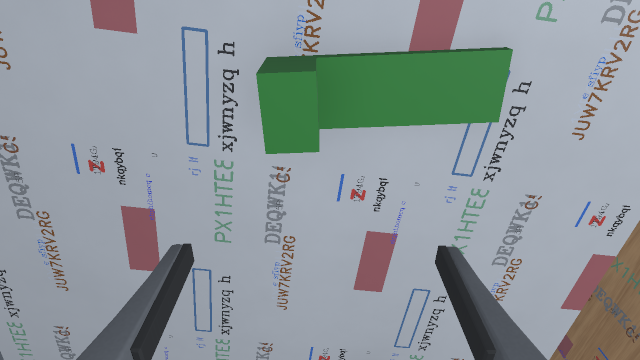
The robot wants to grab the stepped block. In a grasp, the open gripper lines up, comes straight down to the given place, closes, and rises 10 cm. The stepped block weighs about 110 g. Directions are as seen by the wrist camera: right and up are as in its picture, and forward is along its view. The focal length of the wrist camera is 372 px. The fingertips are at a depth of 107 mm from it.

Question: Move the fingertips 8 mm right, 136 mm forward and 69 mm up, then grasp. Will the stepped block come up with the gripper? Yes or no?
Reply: No

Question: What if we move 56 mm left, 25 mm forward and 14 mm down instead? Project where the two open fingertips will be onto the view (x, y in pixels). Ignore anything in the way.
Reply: [57, 278] and [255, 280]

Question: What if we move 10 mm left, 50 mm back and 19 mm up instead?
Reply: [14, 192] and [469, 196]

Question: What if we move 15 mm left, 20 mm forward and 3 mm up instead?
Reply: [168, 230] and [373, 232]

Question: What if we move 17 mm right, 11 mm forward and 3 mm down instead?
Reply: [257, 255] and [477, 256]
